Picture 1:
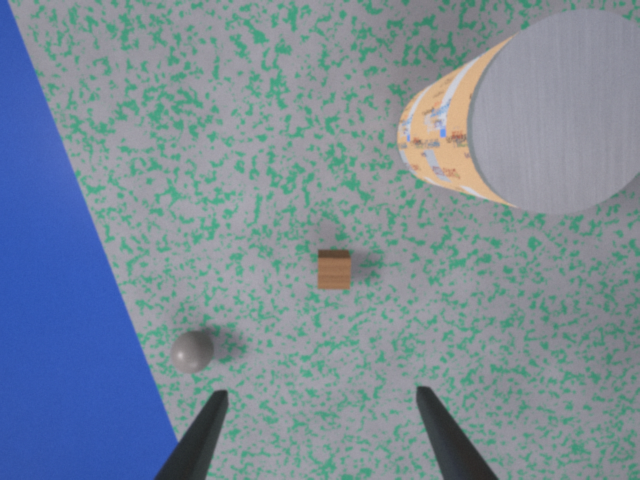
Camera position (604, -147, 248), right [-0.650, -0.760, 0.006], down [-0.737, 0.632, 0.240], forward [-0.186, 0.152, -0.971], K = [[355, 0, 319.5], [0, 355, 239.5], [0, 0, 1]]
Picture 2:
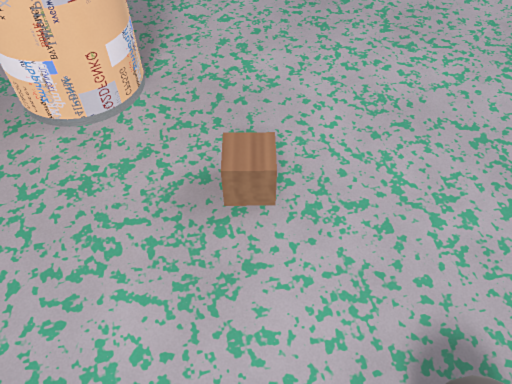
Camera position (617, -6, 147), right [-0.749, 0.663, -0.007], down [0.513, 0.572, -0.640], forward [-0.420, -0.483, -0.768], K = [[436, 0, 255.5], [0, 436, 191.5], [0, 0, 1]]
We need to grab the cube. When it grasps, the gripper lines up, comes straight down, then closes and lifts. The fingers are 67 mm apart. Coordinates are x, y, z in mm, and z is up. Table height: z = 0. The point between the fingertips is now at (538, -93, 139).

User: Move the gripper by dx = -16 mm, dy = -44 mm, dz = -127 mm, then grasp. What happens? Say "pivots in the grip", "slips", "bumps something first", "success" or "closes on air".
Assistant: bumps something first

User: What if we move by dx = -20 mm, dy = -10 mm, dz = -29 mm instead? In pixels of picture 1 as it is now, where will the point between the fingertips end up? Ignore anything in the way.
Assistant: (368, 368)

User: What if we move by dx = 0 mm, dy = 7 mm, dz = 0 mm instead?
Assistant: (308, 406)
